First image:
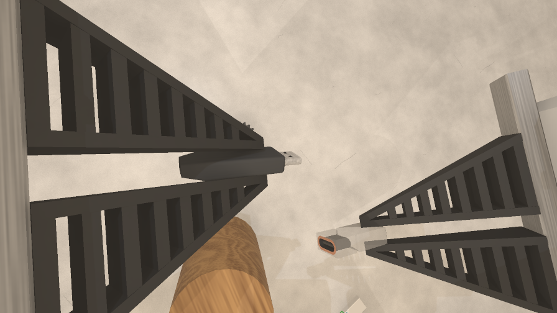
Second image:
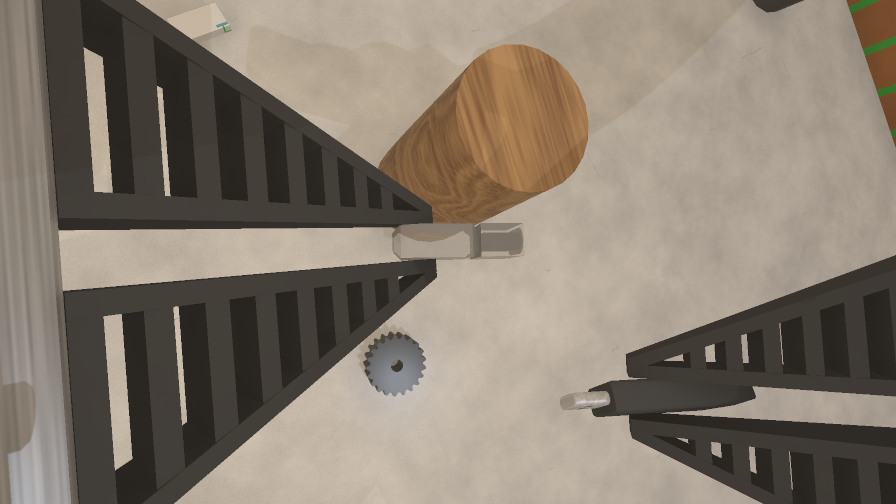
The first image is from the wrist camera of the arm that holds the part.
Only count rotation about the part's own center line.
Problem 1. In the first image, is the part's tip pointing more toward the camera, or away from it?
Away
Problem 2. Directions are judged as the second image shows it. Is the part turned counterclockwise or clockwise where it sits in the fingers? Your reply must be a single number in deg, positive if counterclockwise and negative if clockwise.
24
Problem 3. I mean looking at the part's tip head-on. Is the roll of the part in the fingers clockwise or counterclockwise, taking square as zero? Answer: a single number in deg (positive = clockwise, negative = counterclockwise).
-24
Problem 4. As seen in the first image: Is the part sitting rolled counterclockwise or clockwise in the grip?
Clockwise
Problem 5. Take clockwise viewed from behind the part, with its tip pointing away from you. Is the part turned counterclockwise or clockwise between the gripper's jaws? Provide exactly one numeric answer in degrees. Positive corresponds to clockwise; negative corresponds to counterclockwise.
24
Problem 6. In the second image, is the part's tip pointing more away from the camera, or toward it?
Toward
